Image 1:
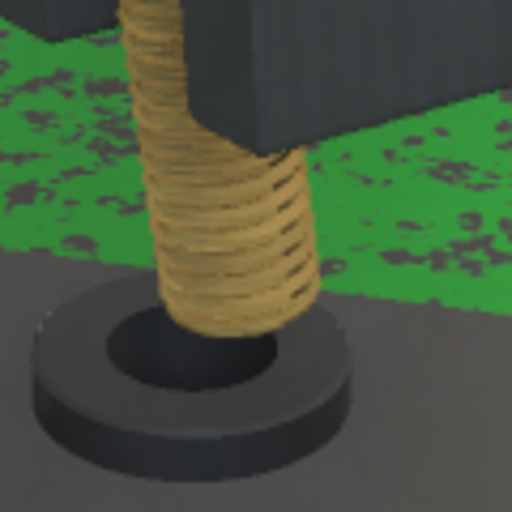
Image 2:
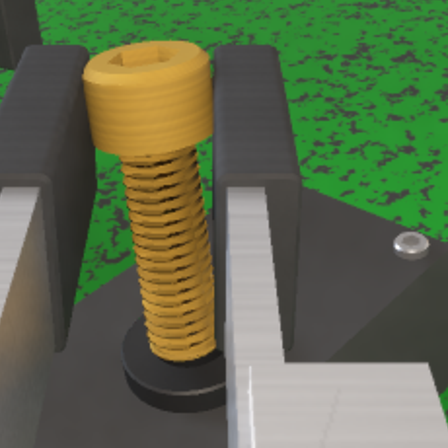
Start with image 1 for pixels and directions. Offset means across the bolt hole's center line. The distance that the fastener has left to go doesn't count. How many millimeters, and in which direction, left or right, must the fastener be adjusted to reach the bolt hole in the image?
4 mm, left

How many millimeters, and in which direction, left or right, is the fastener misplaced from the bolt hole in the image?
4 mm, right

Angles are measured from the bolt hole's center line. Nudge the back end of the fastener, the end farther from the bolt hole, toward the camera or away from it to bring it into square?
Away from it

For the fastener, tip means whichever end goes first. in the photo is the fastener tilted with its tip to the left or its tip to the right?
right

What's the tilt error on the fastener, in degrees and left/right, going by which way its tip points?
7° right

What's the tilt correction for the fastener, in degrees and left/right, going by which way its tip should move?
7° left

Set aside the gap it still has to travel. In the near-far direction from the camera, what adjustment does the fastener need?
Move it nearer the camera.

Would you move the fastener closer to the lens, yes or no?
Yes

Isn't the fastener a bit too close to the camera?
No
